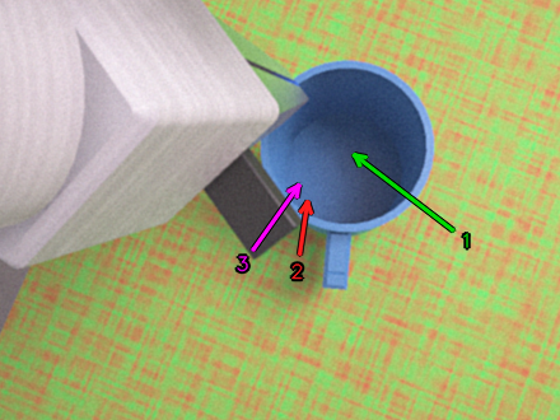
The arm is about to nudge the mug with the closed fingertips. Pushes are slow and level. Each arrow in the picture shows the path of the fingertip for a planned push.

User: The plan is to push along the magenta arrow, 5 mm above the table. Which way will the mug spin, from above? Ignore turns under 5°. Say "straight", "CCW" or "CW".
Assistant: CW
